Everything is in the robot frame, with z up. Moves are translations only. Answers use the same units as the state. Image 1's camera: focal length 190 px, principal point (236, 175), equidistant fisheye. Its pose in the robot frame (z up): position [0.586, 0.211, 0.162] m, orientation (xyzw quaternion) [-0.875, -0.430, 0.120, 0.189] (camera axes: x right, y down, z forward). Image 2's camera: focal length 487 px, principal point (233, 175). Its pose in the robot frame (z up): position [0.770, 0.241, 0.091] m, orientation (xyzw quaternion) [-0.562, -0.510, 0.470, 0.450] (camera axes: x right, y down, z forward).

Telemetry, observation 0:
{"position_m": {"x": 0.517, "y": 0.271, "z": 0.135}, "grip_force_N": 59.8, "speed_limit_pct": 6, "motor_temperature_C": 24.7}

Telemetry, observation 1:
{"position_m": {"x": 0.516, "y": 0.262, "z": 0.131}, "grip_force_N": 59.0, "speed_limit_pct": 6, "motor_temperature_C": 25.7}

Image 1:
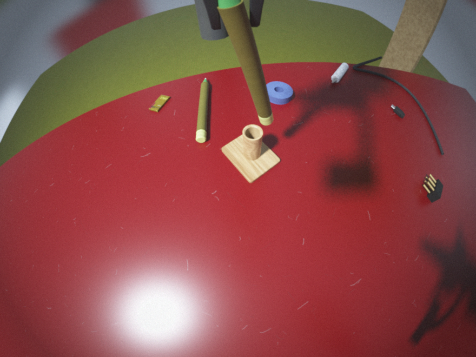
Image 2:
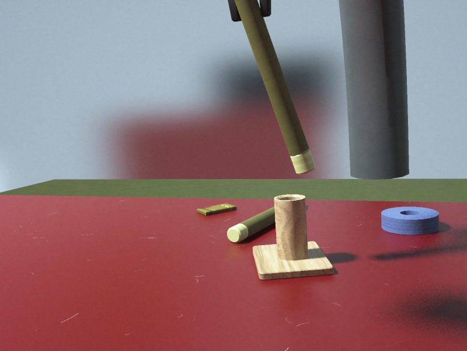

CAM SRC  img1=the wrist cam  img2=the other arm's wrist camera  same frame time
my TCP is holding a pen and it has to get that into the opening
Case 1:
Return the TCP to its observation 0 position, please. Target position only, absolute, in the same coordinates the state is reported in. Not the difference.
{"x": 0.517, "y": 0.271, "z": 0.135}

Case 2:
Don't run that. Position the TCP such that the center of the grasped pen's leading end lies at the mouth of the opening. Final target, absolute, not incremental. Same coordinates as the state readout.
{"x": 0.510, "y": 0.253, "z": 0.116}
